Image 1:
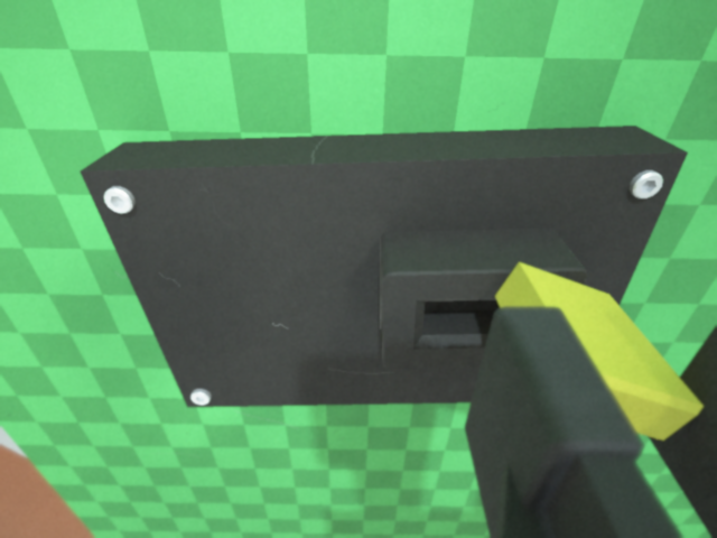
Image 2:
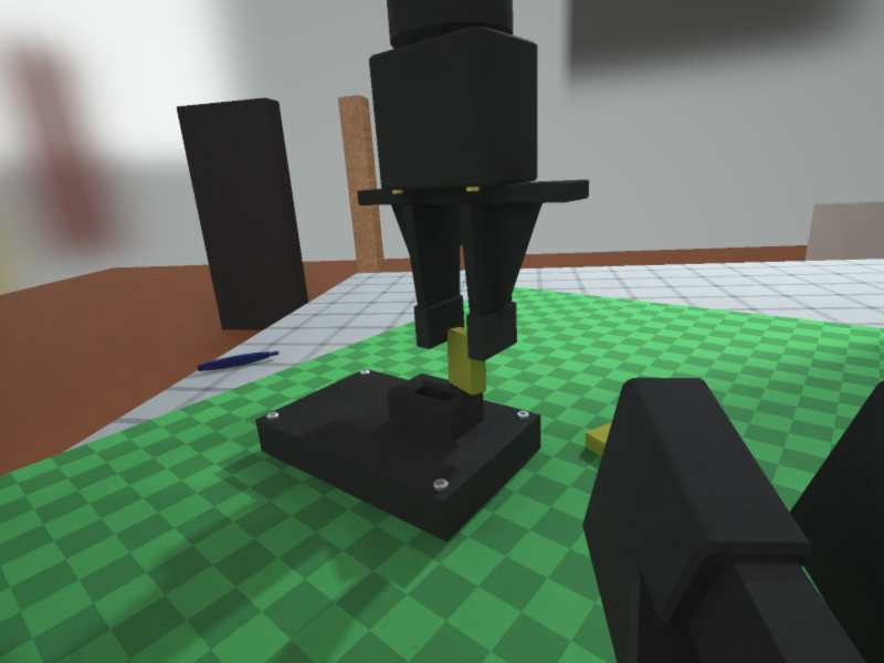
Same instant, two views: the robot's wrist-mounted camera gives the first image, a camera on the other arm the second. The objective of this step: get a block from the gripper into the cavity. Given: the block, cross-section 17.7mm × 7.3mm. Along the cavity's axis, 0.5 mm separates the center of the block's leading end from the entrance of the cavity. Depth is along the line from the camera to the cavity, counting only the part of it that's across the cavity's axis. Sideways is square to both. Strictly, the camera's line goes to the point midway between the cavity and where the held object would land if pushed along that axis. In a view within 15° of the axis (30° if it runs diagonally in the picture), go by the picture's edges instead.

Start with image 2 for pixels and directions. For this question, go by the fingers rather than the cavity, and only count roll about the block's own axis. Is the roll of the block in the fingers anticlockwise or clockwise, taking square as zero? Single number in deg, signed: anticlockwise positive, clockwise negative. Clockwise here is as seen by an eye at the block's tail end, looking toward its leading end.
-21

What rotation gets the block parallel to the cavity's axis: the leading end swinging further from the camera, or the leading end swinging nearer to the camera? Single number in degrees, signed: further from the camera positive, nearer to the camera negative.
2

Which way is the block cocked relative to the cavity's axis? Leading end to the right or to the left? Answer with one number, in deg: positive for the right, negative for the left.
-1

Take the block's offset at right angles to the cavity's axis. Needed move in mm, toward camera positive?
-1 mm

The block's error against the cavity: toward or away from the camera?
Toward

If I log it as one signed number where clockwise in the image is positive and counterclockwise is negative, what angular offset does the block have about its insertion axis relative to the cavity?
23°
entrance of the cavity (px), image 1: (476, 324)
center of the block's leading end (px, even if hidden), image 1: (549, 292)
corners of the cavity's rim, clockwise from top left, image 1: (426, 308), (533, 305), (523, 340), (423, 342)
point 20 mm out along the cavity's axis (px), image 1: (509, 420)
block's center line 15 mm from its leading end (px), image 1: (590, 355)
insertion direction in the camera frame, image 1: [0.01, -0.58, 0.82]
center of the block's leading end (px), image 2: (467, 388)
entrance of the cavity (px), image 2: (434, 390)
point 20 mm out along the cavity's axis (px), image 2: (431, 345)
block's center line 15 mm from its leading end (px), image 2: (466, 354)
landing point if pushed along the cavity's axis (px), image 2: (467, 389)
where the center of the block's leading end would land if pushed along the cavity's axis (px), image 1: (548, 290)
